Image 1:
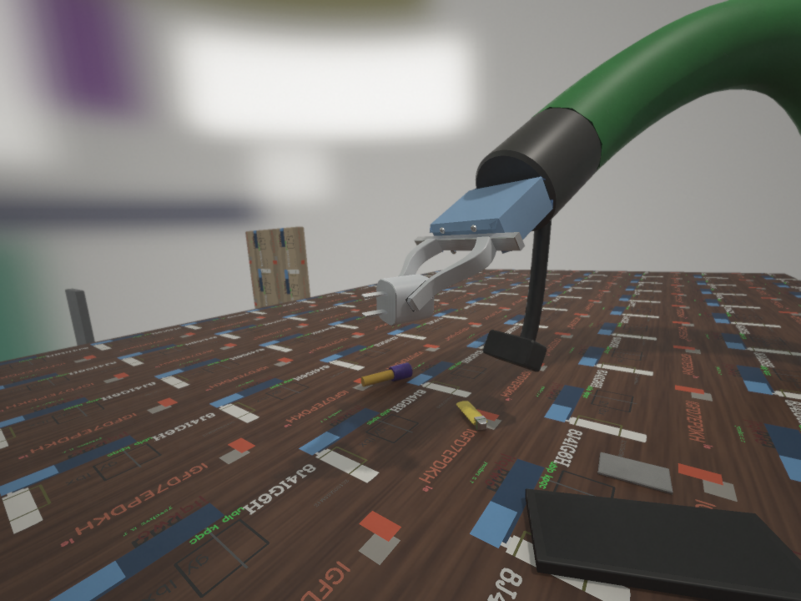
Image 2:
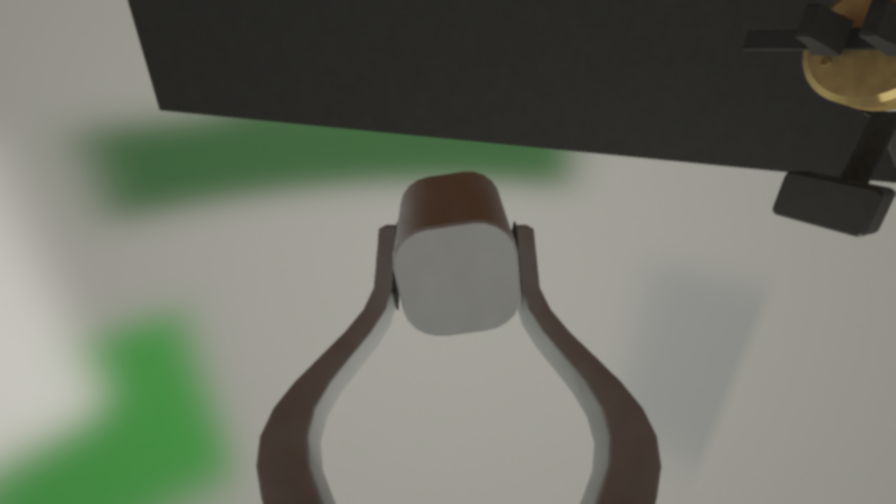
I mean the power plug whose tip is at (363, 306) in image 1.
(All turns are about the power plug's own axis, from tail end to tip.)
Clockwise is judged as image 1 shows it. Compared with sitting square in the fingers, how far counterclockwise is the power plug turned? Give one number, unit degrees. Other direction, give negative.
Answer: -8

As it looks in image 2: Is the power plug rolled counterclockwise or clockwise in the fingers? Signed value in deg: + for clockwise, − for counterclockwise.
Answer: -8

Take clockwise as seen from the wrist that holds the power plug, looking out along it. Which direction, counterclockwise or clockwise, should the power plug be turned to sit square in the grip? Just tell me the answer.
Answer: Clockwise

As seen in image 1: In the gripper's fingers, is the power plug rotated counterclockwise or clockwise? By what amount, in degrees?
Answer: Clockwise, 8 degrees
